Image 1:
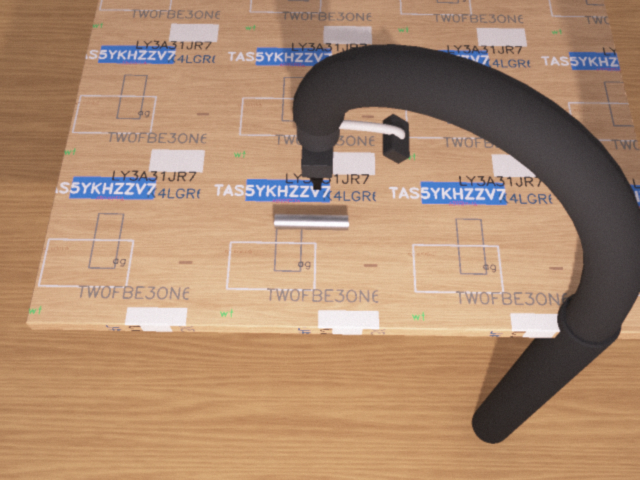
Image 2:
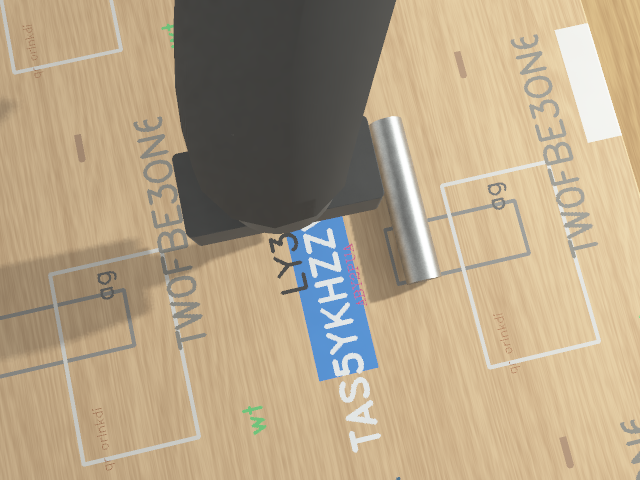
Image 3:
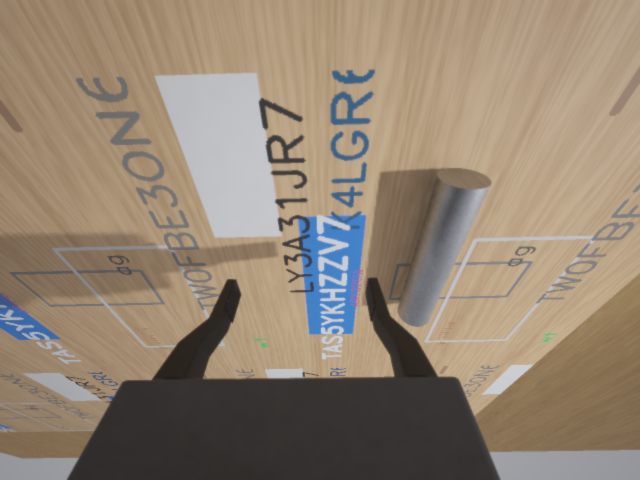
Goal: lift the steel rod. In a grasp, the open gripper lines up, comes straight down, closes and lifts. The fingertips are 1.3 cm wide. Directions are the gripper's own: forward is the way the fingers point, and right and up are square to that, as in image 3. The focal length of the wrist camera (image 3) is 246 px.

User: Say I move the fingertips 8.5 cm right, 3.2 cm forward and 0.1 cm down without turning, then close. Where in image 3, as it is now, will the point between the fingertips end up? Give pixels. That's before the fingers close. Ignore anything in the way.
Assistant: (433, 247)

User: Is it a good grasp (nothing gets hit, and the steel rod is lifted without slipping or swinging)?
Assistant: Yes.

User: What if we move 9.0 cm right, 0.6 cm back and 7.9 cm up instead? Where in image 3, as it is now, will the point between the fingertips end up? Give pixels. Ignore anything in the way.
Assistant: (556, 143)

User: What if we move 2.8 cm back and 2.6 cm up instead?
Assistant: (295, 298)

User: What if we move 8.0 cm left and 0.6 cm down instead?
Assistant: (163, 295)

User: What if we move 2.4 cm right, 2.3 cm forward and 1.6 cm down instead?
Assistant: (341, 274)

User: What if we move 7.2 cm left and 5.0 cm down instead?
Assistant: (201, 335)

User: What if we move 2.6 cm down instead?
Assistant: (304, 313)
